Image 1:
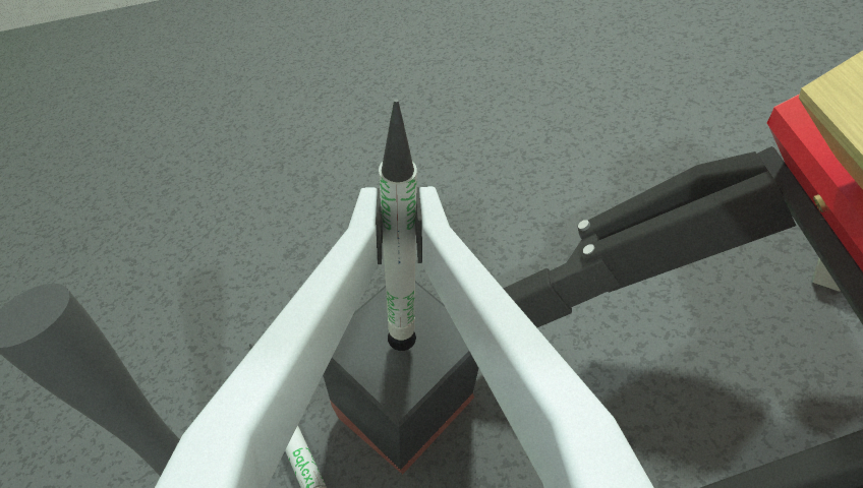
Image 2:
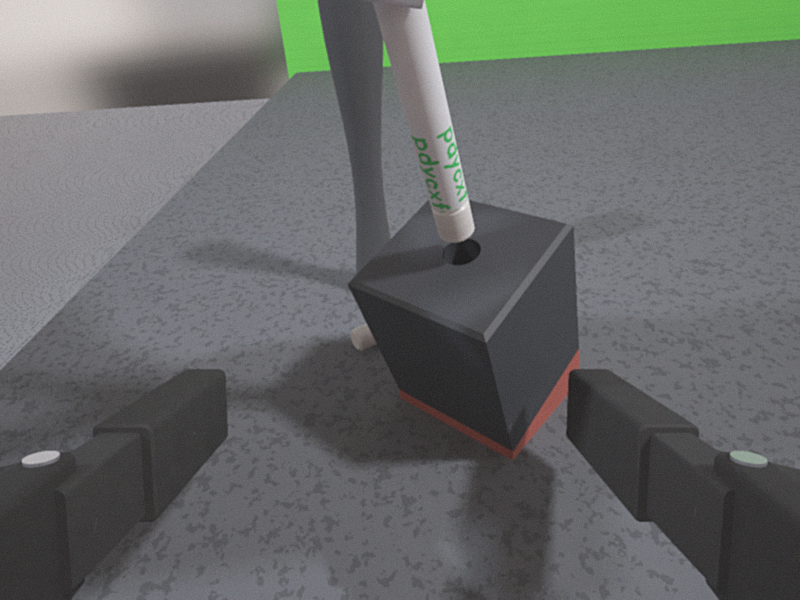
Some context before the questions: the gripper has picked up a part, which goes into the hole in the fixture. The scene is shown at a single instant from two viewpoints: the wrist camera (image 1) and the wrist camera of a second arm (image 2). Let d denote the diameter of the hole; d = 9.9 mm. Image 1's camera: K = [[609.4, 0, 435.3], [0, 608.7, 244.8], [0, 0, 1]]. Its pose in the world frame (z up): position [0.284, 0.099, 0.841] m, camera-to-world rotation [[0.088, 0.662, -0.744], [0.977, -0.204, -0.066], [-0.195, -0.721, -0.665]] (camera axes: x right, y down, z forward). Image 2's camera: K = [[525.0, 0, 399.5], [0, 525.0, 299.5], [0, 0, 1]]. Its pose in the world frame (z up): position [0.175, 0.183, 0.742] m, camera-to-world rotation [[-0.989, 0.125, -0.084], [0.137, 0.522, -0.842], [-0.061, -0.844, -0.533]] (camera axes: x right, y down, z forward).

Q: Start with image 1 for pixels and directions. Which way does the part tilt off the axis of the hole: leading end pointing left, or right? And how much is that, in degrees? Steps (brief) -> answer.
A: Leading end at x=401, y=329
50 mm back along its center line: x=399, y=246
If it were straight, that would be at x=400, y=246
The difference has a component of 0.7 px left
At about 3.69 px/mm, that's 0.7 / 3.69 = 0.2 mm
Its tail end leans asin(0.2 / 50) = 0° that way
Answer: 0°
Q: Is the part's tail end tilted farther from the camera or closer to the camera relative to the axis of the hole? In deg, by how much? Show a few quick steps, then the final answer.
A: If it were straight, the part would be seen about 27° from end-on
It's seen about 27° from end-on
Its tail end leans 27 - 27 = 0°
Answer: 0°
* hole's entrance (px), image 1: x=401, y=337
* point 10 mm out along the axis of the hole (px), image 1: x=401, y=324
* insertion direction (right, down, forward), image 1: [-0.04, 0.57, 0.82]
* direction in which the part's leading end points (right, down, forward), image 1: [-0.04, 0.57, 0.82]
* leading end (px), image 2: x=457, y=233
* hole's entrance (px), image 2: x=461, y=251
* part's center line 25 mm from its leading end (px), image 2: x=435, y=145
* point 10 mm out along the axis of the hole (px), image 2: x=453, y=221
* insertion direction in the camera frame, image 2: [0.27, 0.66, 0.70]
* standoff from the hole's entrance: 6.0 mm
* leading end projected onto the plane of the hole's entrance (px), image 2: x=461, y=251
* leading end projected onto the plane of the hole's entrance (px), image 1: x=401, y=337
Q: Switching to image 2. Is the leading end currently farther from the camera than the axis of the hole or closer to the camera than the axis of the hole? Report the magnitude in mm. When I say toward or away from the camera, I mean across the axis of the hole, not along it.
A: 0.1 mm farther
